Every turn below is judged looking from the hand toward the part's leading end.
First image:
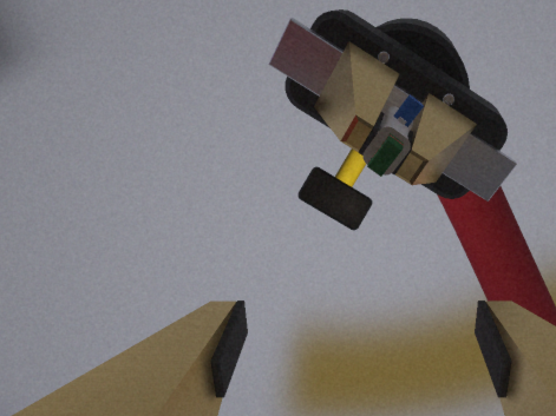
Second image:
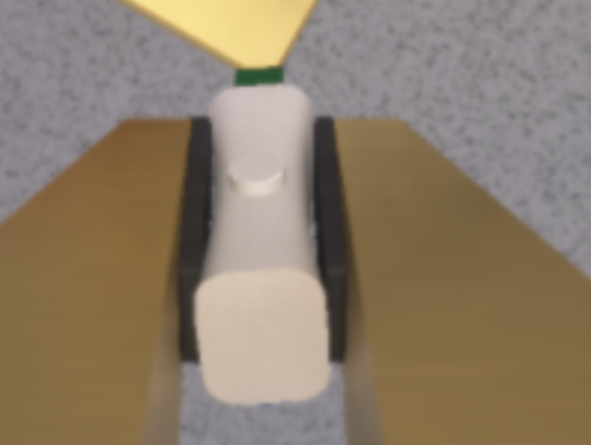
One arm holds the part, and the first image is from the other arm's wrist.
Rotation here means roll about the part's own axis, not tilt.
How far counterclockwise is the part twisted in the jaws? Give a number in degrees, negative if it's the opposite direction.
5

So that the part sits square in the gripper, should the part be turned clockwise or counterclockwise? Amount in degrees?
clockwise, 5°
